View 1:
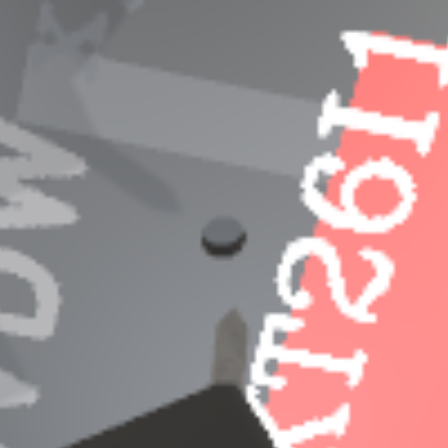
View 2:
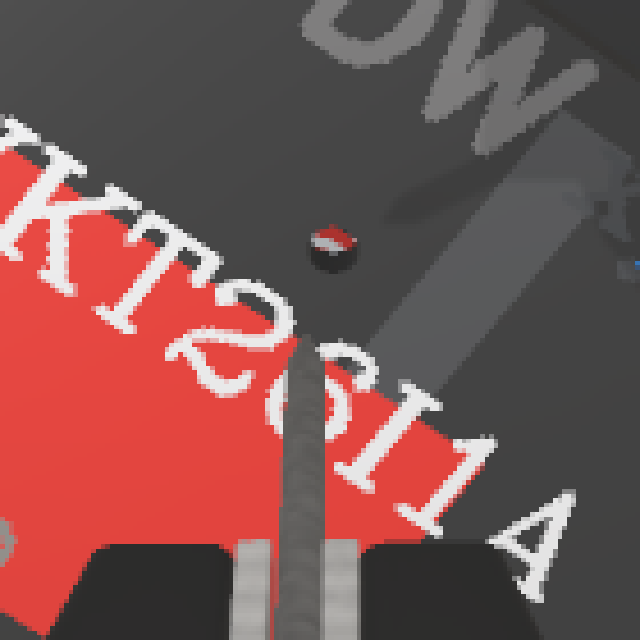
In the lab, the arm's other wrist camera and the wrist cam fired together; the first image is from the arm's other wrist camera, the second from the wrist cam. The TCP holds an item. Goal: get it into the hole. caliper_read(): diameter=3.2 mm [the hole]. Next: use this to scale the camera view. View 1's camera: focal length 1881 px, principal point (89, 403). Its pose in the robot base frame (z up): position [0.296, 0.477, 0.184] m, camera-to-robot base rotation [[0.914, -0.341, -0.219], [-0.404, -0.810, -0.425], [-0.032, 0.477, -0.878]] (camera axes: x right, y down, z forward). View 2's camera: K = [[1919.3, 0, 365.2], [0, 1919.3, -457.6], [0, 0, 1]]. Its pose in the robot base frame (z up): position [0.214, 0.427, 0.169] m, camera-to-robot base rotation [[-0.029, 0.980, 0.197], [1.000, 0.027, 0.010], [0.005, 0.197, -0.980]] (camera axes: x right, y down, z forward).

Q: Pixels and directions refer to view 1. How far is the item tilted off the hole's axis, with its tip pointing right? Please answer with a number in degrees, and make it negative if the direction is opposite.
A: 5
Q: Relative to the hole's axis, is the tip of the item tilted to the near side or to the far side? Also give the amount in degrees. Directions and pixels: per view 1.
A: Near side, 1 degree
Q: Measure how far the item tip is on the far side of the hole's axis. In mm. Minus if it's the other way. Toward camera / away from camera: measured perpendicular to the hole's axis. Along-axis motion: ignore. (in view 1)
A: 1.4
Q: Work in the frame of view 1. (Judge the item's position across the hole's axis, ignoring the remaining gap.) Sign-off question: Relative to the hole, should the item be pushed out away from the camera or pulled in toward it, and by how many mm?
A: In toward the camera, 1.4 mm
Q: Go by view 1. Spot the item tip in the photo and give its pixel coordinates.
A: (234, 309)
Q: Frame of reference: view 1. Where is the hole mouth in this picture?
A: (223, 237)
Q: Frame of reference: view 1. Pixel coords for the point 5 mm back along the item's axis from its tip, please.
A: (230, 345)
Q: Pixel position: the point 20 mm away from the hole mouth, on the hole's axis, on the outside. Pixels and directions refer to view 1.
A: (233, 369)
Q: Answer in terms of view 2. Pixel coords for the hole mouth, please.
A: (333, 250)
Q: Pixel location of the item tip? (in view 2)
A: (306, 335)
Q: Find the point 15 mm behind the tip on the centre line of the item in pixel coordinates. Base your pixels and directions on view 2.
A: (302, 497)
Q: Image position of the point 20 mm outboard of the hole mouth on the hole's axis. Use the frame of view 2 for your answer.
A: (328, 469)
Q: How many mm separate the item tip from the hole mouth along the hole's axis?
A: 8.8 mm
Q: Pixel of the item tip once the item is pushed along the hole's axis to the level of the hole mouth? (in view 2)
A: (310, 248)
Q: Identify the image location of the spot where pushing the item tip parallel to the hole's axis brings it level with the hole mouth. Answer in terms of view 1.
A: (229, 255)
